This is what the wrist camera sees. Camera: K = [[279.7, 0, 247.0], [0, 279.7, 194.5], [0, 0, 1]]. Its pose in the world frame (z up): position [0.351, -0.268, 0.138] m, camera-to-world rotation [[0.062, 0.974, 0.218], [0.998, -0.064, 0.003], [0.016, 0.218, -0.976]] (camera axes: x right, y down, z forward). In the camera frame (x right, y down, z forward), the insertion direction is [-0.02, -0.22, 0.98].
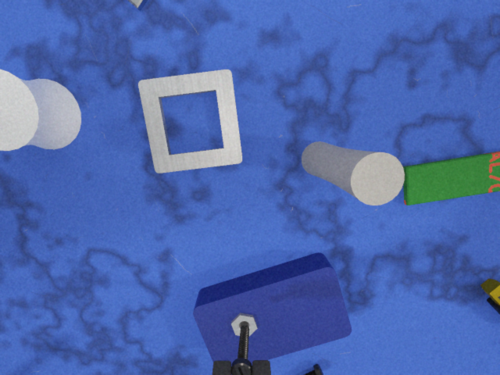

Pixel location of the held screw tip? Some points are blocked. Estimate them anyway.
(245, 328)

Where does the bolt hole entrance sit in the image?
(244, 326)

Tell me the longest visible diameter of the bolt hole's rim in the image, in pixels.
10

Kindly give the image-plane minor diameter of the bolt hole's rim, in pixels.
9

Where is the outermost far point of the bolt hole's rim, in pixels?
(244, 330)

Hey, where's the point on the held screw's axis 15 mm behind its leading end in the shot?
(242, 355)

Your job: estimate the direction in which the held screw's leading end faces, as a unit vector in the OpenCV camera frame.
[0.05, -0.22, 0.97]

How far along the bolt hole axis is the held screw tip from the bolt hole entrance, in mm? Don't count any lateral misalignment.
13.7 mm

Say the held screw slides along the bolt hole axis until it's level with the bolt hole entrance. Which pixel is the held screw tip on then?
(244, 309)

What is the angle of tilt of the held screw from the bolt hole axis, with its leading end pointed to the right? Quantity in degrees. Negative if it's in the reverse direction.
4

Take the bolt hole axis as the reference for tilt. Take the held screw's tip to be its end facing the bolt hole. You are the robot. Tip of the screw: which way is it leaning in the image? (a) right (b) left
a

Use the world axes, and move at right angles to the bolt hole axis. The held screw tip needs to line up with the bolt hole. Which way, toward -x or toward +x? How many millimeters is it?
9.5 mm +x

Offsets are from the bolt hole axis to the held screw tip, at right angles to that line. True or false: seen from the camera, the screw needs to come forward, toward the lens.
False

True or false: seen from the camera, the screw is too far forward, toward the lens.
True

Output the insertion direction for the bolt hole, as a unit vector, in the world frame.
[0.00, 0.00, -1.00]

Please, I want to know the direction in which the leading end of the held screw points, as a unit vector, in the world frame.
[0.00, 0.06, -1.00]
